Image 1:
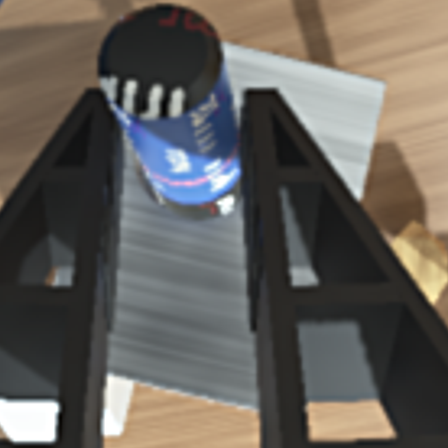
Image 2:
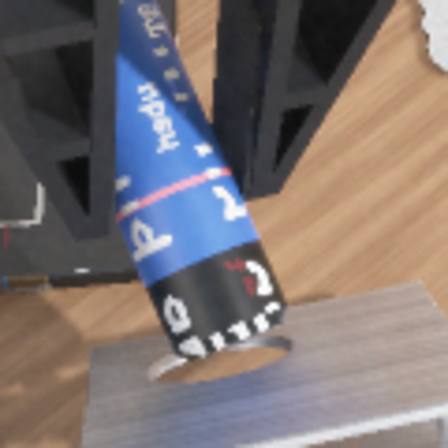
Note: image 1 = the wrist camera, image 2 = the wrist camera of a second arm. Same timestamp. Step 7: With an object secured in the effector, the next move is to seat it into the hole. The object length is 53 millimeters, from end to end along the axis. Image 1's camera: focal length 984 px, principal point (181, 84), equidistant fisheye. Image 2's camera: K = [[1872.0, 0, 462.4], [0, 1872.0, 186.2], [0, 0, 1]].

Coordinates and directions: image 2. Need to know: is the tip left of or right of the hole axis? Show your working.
Tip at (237, 343), hole at (220, 358)
Gap along the axis ≈ 2.6 mm
Pushed straight in, it lands at (240, 359)
Its miss has a component of 19.6 px right
Scale that way ≈ 6.87 px/mm
Offset = 19.6 / 6.87 = 2.9 mm
Answer: Right
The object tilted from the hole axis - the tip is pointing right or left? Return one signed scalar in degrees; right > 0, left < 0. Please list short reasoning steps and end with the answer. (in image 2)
Tip at (237, 343)
30 mm back along its center line: (156, 155)
If it were straight, that would be at (197, 143)
The difference has a component of 43.0 px left
At about 6.97 px/mm, that's 43.0 / 6.97 = 6.2 mm
Its tail end leans asin(6.2 / 30) = 12° that way, so its tip points right
Answer: +12
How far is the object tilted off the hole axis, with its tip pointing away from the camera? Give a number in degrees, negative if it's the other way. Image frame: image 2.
-16
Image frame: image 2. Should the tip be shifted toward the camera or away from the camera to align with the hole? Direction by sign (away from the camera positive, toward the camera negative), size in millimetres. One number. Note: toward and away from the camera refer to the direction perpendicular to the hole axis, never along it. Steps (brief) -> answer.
Tip at (237, 343), hole at (220, 358)
Gap along the axis ≈ 2.6 mm
Pushed straight in, it lands at (240, 359)
Its miss has a component of 5.6 px toward the camera
Scale that way ≈ 1.71 px/mm
Offset = 5.6 / 1.71 = 3.3 mm
Answer: +3.3
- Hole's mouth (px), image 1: (191, 157)
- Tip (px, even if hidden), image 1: (201, 177)
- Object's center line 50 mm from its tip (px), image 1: (161, 63)
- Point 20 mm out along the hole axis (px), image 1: (192, 154)
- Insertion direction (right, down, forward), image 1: [0.00, 0.10, 1.00]
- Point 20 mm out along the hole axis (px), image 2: (193, 227)
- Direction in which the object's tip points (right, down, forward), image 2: [0.40, 0.91, -0.07]
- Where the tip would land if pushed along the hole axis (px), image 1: (201, 177)
